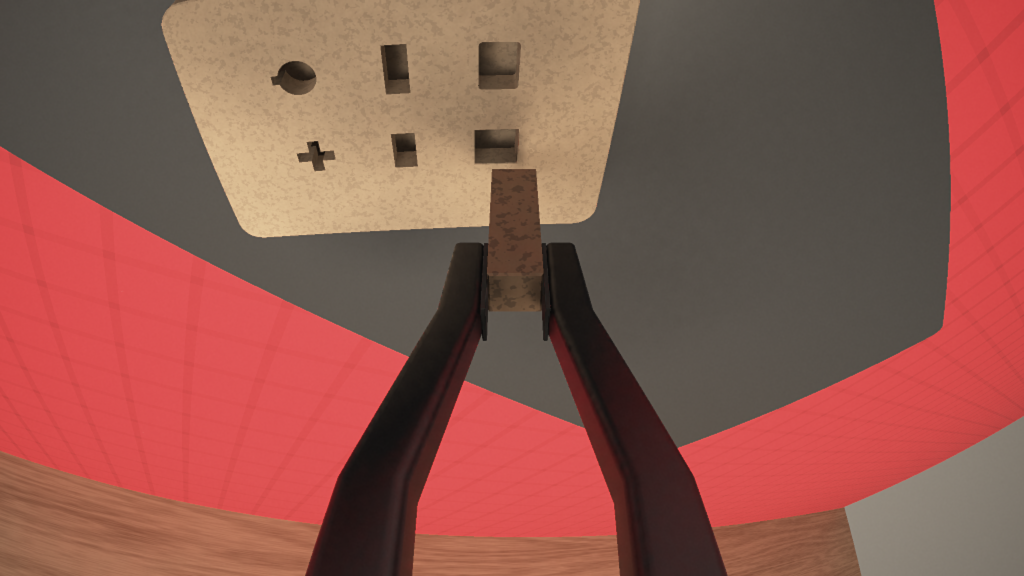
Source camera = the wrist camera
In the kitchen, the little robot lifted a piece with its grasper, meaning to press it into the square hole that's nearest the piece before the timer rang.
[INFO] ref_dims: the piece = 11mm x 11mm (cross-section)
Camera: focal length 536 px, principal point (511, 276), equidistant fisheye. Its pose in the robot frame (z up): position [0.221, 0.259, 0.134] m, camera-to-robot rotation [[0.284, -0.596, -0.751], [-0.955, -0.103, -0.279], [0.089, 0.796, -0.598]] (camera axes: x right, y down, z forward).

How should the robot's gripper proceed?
Swing the piece's back end 4.0° right and 9.9° farther from the camera, pivoting on its tip. Roll it 2.2° clockwise, as seen from its back end. Shift the piece 3.4 mm left and 3.9 mm closer to the camera. Then slide it straight in.

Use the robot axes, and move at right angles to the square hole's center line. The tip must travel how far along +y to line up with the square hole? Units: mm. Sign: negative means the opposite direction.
4.5

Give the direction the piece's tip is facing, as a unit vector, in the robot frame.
[-0.13, -0.13, -0.98]

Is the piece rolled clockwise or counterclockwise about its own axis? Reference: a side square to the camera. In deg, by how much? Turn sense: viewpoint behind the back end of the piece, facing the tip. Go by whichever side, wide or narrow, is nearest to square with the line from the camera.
0.7° clockwise

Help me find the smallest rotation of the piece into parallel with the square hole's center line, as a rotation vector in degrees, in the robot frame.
[7, -8, 0]

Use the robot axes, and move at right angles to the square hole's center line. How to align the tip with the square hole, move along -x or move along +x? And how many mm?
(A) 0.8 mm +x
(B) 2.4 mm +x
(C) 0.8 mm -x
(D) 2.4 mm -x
B
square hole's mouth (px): (496, 147)
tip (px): (513, 186)
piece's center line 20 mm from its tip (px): (514, 235)
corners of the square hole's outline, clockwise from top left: (474, 130), (519, 129), (516, 162), (474, 164)
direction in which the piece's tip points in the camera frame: [0.00, -0.69, 0.72]
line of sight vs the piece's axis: 33.9°
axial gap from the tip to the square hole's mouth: 11.8 mm
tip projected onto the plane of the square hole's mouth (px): (509, 156)
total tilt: 10.7°
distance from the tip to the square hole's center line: 5.1 mm
